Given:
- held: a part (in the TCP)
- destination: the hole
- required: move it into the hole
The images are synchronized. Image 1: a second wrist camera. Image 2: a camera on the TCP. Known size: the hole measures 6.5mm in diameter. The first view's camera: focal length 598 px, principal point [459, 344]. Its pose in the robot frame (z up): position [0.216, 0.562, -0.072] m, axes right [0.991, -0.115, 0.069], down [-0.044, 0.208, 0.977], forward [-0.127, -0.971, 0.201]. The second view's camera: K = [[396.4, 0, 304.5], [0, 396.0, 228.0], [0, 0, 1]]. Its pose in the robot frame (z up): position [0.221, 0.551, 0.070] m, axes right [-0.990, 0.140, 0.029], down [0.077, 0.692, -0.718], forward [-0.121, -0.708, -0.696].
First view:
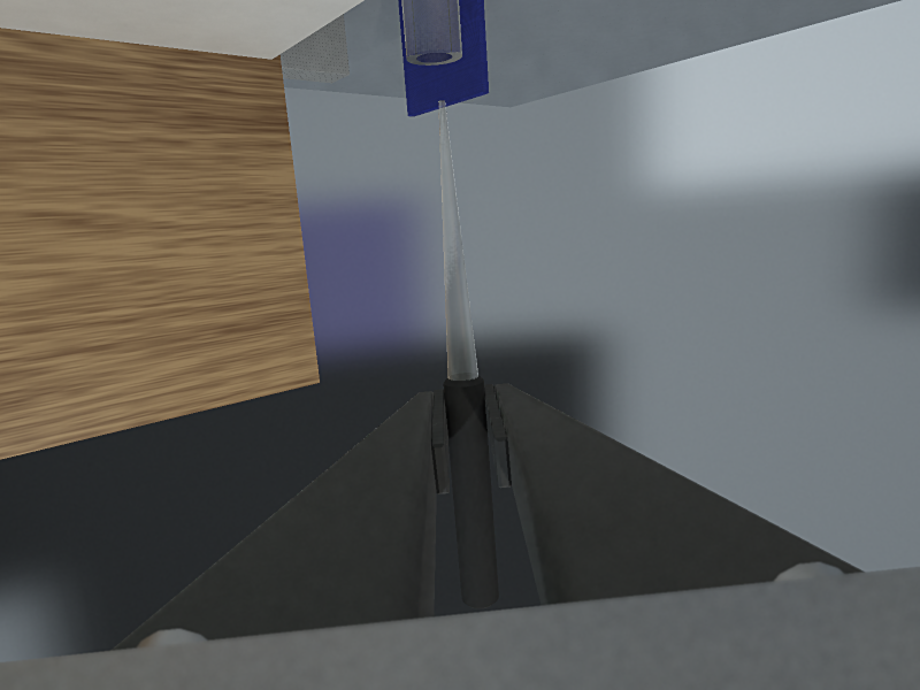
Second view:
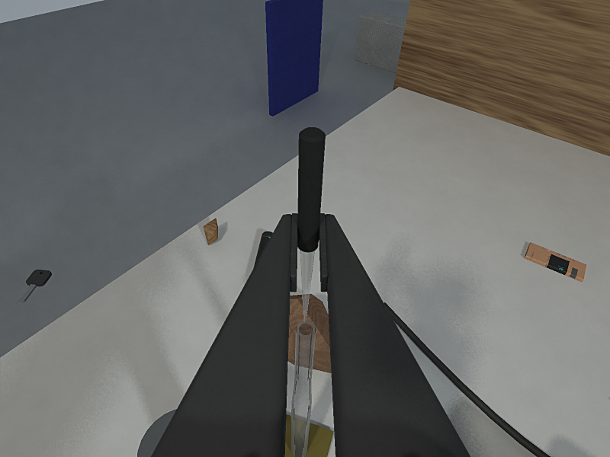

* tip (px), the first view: [441, 101]
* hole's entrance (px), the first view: [434, 57]
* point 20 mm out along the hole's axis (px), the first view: [442, 172]
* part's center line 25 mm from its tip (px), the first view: [452, 239]
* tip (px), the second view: [304, 320]
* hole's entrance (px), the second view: [305, 329]
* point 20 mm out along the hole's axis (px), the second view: [307, 305]
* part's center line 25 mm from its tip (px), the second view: [306, 289]
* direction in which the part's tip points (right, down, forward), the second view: [-0.02, 0.72, 0.70]
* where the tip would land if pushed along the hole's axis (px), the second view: [304, 329]
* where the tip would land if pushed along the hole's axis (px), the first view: [438, 57]
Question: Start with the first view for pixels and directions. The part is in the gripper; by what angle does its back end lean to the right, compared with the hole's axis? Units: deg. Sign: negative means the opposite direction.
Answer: 0
